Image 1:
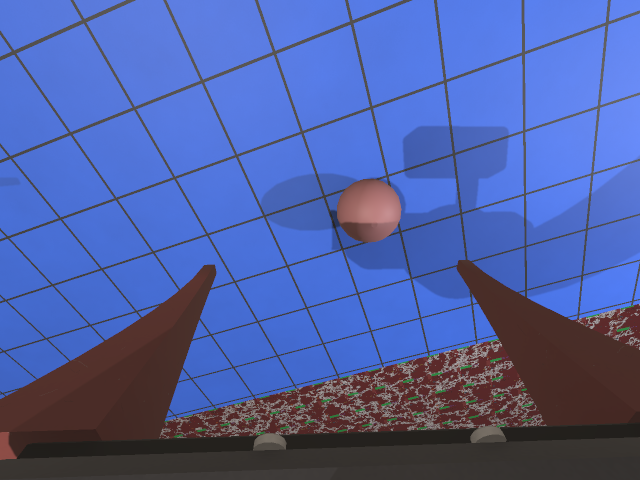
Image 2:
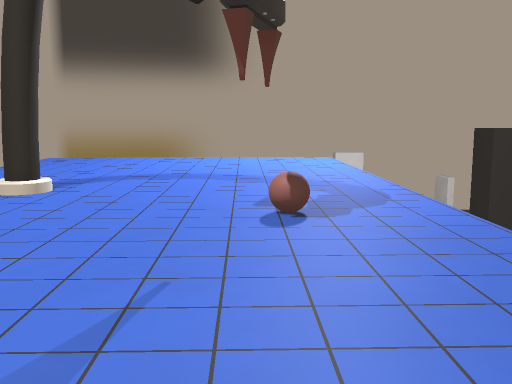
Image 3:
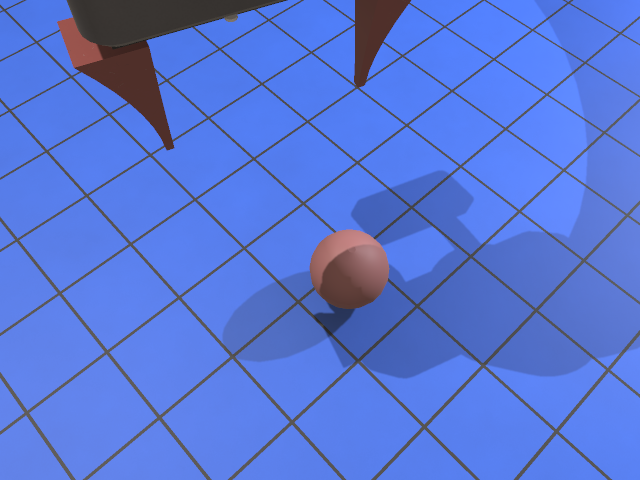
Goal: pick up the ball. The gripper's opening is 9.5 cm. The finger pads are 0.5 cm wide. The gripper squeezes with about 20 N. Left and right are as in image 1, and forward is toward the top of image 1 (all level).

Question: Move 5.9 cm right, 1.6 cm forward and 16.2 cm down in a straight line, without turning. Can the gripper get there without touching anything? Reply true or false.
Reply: false
